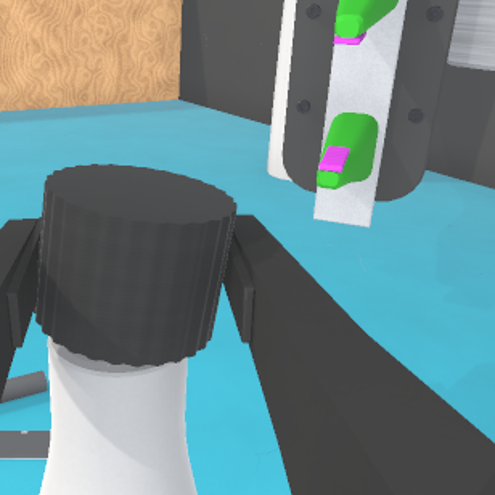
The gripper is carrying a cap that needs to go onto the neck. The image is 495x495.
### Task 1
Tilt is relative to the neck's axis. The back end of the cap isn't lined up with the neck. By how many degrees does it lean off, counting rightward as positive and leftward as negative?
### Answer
+7°

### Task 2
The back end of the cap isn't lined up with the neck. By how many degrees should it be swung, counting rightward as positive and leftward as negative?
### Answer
-7°

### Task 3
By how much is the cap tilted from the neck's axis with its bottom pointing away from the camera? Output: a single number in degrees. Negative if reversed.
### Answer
-1
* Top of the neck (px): (118, 332)
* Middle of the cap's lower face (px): (124, 315)
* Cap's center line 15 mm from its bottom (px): (135, 234)
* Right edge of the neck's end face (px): (185, 332)
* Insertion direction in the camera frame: [-0.01, 0.94, 0.35]
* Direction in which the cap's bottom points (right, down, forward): [-0.13, 0.94, 0.32]
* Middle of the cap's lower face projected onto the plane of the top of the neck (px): (124, 333)
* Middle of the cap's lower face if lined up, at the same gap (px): (118, 315)
